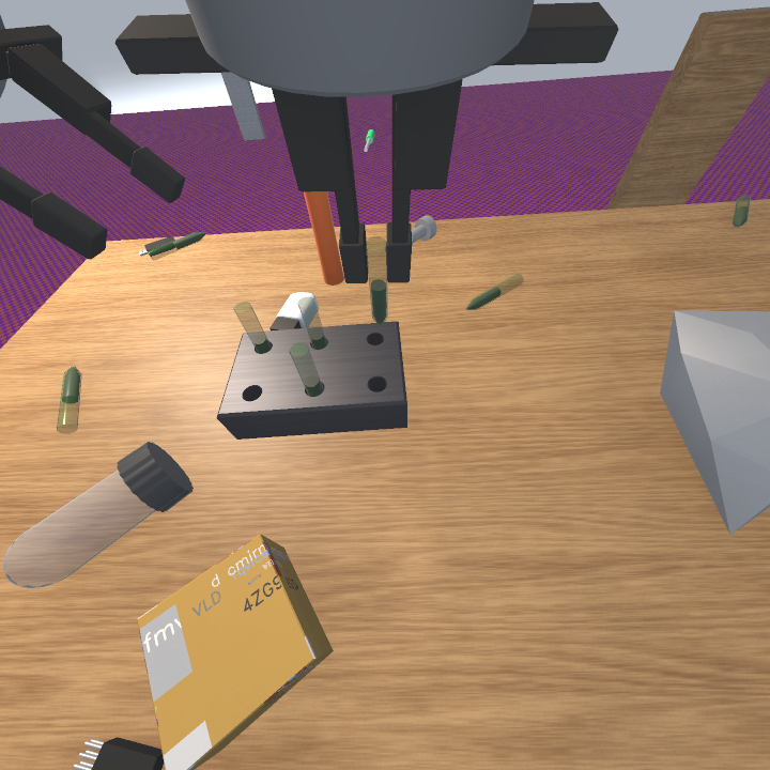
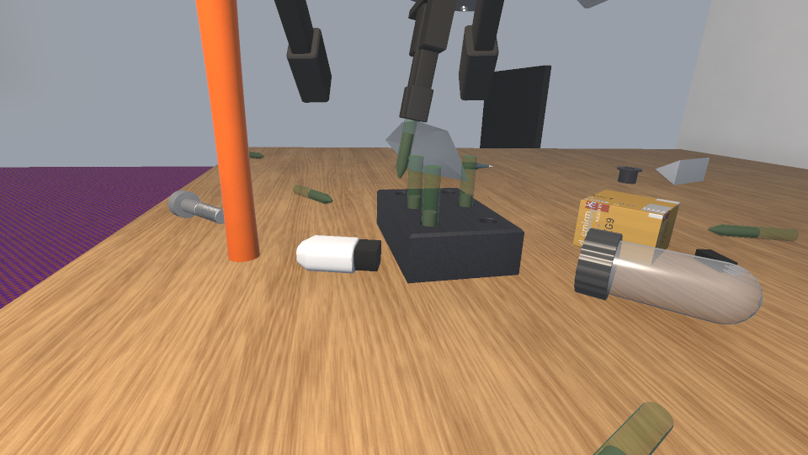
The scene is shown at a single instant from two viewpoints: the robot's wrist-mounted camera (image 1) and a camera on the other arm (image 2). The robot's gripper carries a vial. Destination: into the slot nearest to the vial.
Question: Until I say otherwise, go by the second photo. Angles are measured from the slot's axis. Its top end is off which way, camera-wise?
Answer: Away from the camera.
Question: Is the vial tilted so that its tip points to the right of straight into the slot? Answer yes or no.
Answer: no
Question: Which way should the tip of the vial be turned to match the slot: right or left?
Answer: Right
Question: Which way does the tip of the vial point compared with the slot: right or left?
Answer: Left
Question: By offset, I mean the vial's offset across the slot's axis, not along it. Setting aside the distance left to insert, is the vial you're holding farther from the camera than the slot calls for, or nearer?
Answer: Farther
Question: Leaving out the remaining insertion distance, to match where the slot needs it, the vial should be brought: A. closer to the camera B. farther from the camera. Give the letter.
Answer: A
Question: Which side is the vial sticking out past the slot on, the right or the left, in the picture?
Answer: left
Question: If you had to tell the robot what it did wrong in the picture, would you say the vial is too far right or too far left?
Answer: I'd say it's too far left.
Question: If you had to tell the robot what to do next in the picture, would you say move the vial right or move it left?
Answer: I'd say move it right.
